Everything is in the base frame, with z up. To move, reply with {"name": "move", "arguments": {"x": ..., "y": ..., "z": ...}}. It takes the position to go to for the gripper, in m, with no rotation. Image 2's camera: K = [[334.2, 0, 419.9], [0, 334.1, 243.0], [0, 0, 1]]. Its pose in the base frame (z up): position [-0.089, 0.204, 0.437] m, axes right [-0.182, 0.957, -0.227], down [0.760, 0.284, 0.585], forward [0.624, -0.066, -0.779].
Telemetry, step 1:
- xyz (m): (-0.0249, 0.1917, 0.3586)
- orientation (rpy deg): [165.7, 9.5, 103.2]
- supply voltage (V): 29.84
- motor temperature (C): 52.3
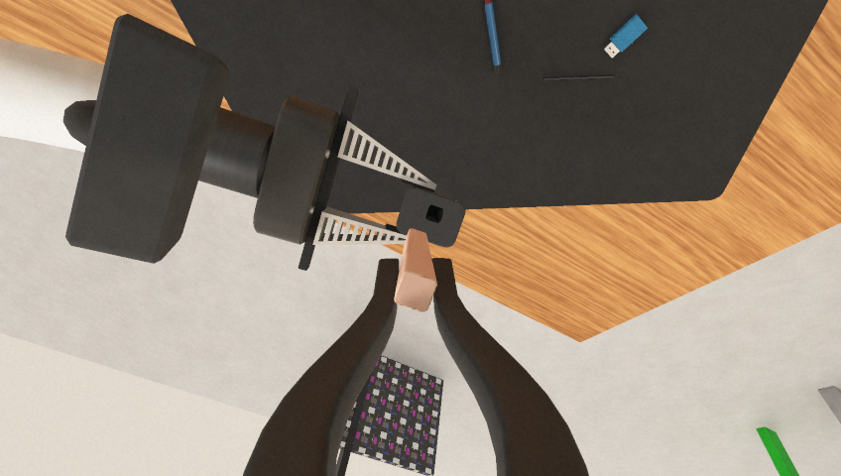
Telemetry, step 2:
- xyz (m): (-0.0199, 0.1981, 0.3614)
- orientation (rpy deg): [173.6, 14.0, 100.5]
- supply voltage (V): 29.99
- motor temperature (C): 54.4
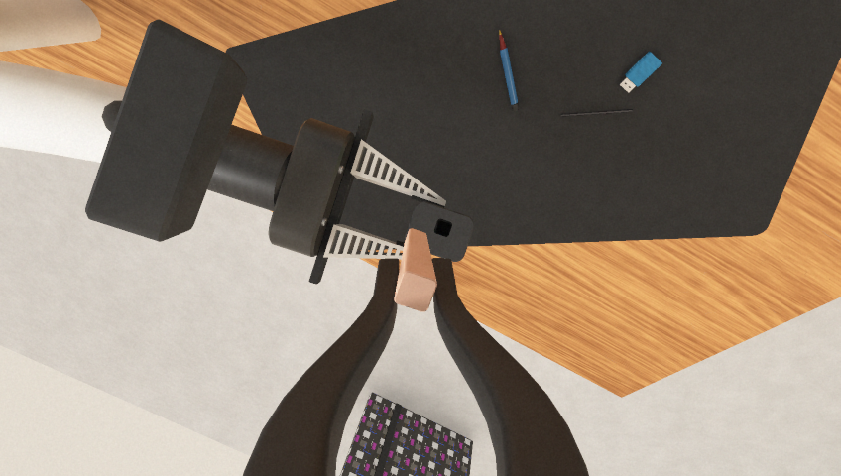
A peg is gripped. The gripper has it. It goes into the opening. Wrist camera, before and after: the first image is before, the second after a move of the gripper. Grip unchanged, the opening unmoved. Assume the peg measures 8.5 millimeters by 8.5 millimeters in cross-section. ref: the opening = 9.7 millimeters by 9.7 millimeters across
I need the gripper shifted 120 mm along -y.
{"name": "move", "arguments": {"x": -0.0199, "y": 0.0781, "z": 0.3614}}
